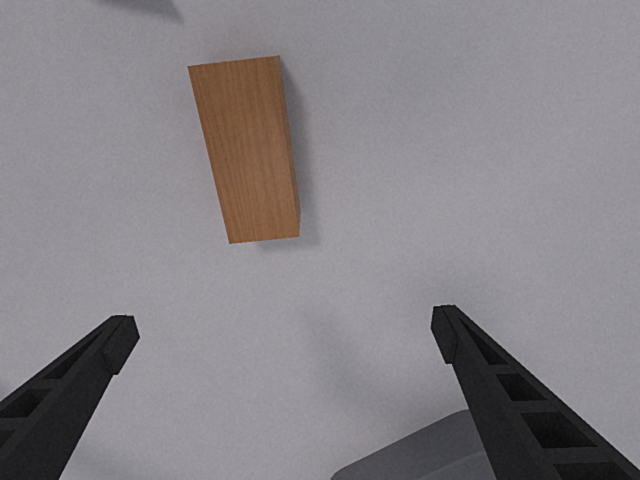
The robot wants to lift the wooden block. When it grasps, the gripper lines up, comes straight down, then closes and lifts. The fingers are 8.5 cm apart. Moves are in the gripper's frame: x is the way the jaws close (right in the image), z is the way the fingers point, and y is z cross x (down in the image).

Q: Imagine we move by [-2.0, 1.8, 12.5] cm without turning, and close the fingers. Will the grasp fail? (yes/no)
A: no
